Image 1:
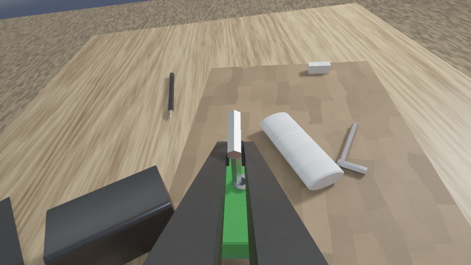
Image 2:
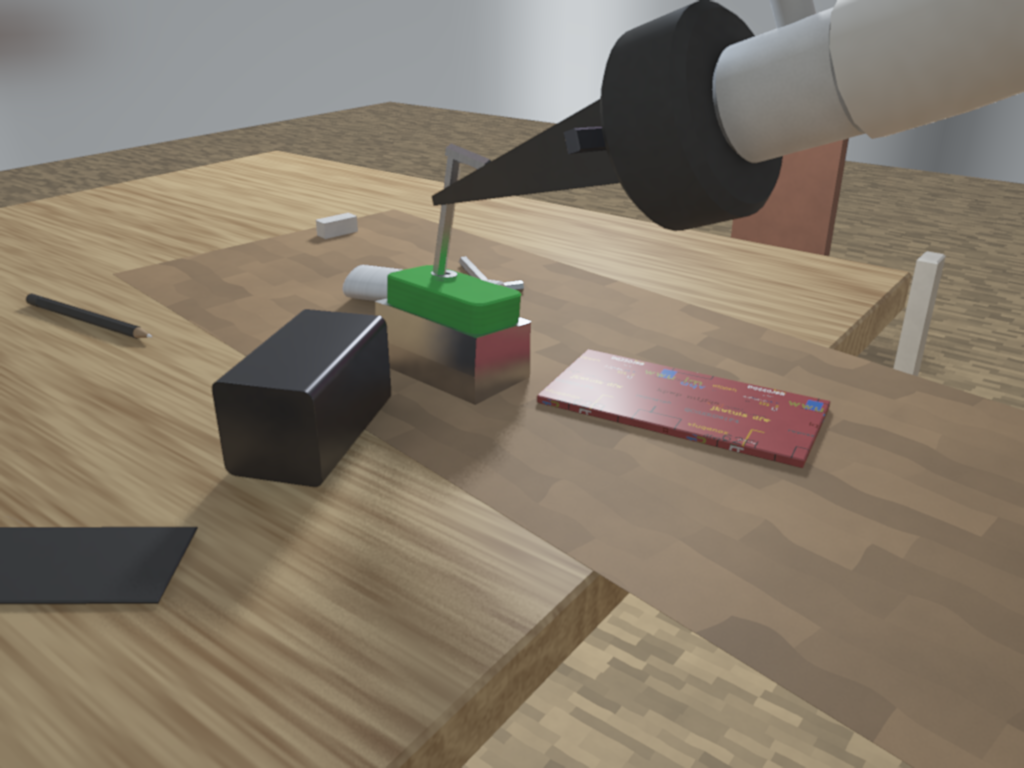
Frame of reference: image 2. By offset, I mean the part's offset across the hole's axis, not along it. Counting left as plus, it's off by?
2.7 mm
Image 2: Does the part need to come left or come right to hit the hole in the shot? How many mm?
Right, 2.7 mm
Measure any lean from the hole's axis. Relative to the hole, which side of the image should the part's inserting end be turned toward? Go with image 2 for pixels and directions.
Right
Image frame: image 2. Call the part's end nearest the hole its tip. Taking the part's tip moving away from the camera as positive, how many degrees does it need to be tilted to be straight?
-7°
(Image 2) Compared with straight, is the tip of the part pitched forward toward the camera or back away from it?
The tip is pitched back away from the camera.
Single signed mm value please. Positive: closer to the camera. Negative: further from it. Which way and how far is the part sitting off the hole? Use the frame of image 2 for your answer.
2.4
